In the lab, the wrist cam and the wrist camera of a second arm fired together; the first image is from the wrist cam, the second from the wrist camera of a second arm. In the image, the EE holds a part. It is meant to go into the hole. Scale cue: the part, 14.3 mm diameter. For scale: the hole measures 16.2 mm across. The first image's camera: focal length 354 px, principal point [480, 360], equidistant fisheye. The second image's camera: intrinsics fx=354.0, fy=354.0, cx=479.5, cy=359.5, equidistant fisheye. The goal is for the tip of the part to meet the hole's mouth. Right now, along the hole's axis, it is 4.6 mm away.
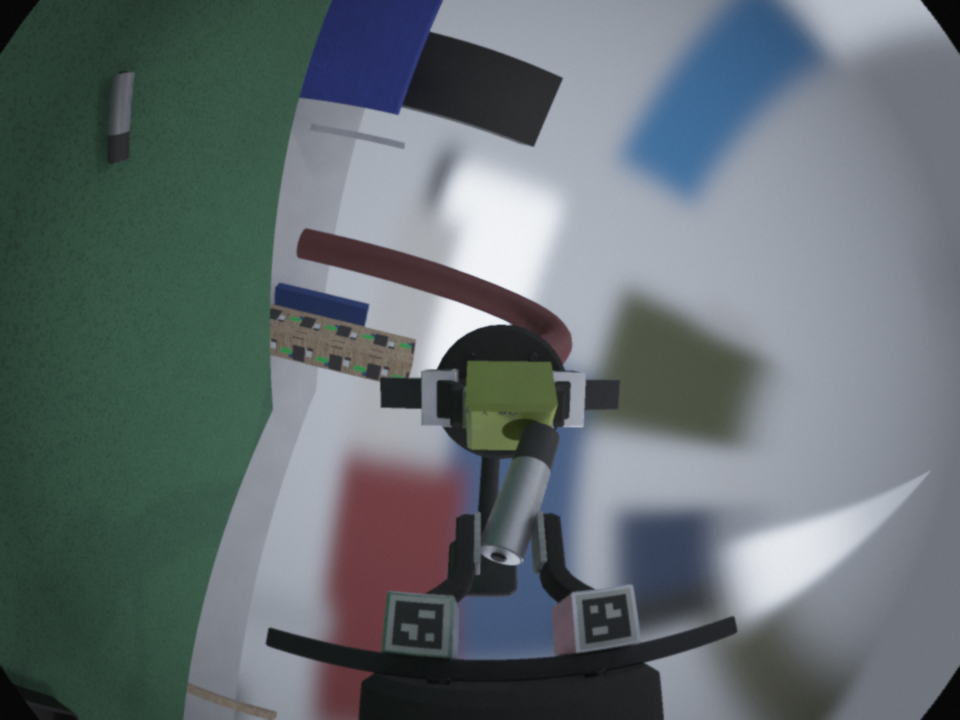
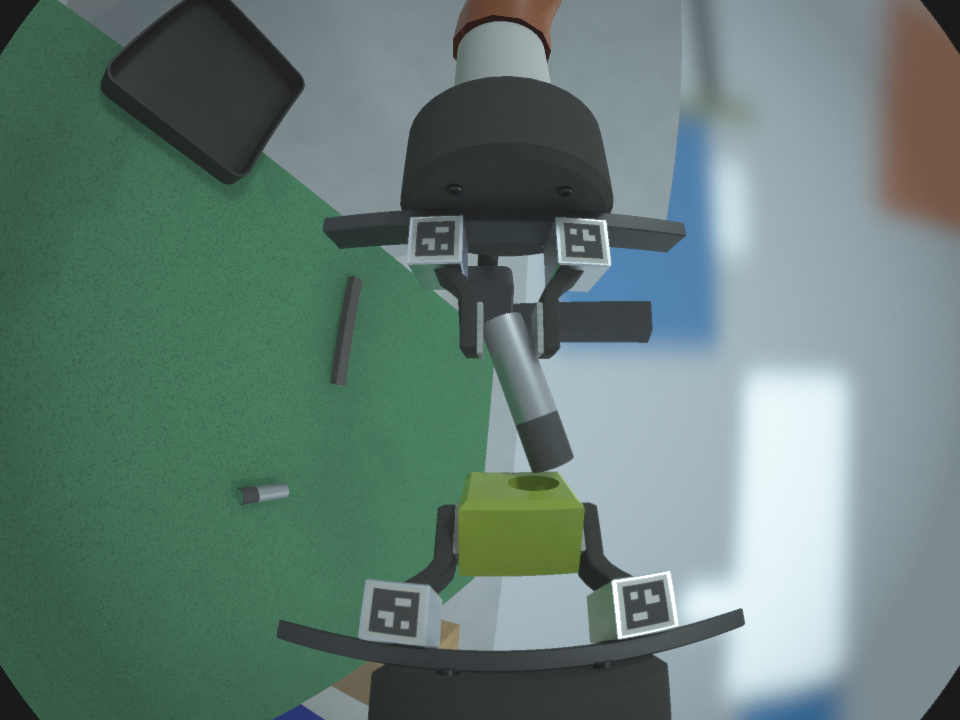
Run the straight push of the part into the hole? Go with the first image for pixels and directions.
Not yet. Tilt the part's back end 18 deg right and 11 deg farther from the camera, pivoting on its tip. Shift the part 7.1 mm left and 2.4 mm farther from the camera. Then push it straight in.
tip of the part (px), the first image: [541, 435]
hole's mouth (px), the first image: [522, 430]
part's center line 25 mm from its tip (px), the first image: [523, 489]
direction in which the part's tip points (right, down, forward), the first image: [0.35, -0.58, 0.74]
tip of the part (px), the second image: [553, 465]
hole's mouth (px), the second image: [533, 482]
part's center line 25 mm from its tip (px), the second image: [527, 392]
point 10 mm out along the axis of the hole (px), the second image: [534, 451]
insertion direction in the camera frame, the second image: [0.00, 1.00, -0.04]
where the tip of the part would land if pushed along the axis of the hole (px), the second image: [552, 478]
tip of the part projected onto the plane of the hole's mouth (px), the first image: [540, 425]
